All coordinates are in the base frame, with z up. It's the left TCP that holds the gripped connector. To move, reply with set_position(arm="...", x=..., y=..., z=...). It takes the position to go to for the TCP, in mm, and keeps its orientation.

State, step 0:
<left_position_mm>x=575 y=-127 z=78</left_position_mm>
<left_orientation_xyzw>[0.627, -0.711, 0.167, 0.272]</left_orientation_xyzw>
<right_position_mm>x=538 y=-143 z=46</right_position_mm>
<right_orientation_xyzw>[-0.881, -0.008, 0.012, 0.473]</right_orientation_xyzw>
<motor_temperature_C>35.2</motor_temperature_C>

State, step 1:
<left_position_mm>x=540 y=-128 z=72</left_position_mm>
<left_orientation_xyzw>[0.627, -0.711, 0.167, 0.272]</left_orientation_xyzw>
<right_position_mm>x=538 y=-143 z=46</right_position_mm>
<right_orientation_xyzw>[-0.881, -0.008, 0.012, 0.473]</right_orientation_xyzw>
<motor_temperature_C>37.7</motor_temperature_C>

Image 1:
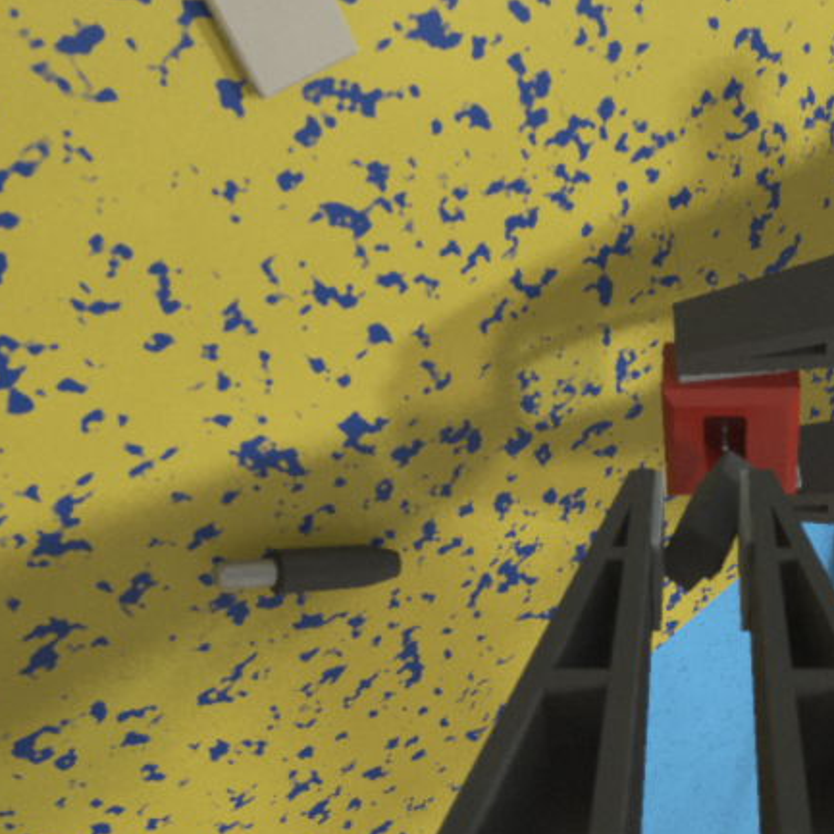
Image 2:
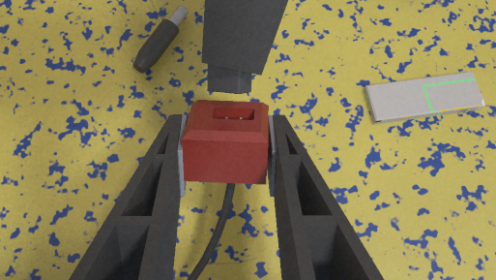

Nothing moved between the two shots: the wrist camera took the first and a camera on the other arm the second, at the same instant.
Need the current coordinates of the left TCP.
x=540 y=-128 z=72
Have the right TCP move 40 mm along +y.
set_position(arm="right", x=538, y=-103, z=46)
